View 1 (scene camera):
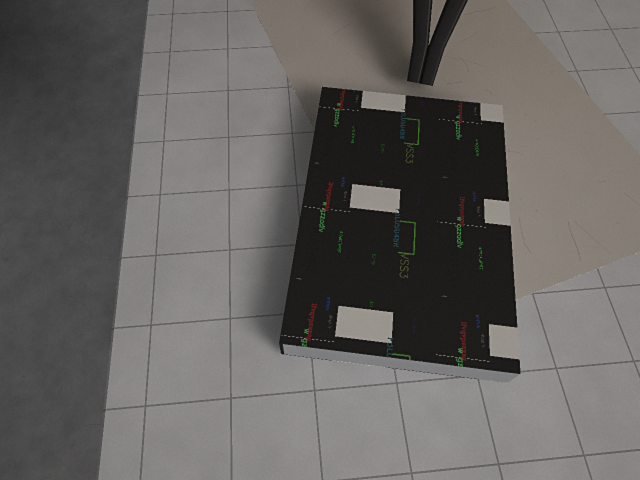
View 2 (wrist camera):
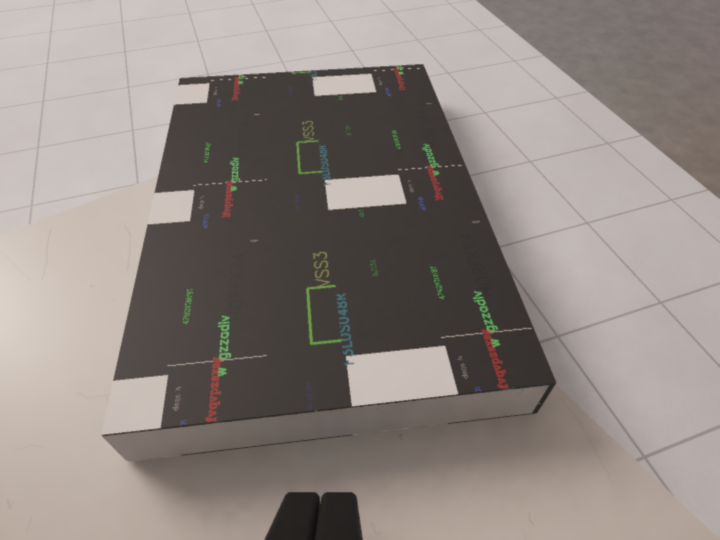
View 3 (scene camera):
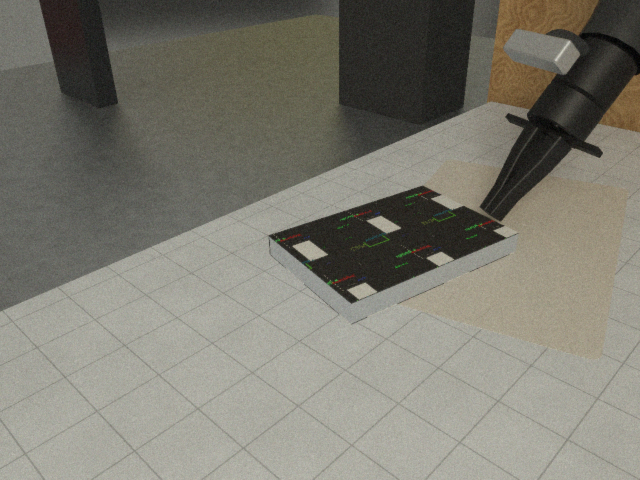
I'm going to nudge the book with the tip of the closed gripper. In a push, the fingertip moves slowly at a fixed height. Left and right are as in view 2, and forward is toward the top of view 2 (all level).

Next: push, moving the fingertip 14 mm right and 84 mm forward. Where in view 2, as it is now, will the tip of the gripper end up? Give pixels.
[369, 283]

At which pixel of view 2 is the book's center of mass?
[317, 207]

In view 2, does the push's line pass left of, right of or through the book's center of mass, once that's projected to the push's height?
Right of it

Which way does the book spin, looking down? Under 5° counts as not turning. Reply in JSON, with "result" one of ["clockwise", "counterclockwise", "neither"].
{"result": "counterclockwise"}
